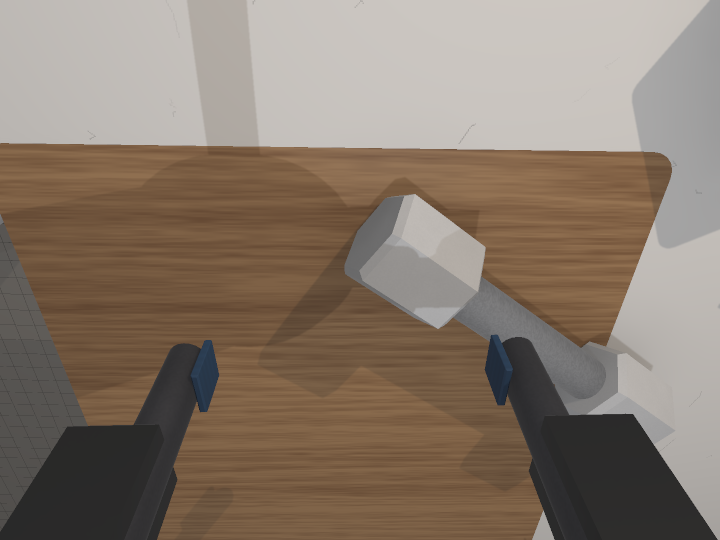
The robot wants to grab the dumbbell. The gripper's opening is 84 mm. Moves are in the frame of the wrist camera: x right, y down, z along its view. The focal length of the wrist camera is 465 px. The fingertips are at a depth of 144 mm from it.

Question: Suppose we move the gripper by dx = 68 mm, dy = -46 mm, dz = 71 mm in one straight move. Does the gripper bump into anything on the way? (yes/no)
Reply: yes

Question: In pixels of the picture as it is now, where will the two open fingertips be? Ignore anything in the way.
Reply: (410, 229) and (591, 226)

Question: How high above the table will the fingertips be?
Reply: 13 mm

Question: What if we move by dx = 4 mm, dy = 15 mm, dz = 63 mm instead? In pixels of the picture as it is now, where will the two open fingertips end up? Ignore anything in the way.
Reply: (268, 364) and (457, 360)

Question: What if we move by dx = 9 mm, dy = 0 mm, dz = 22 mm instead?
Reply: (259, 346) and (495, 341)

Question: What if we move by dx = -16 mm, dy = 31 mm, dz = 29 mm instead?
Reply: (197, 426) and (423, 421)

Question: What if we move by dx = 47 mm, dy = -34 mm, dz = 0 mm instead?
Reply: (368, 246) and (638, 242)
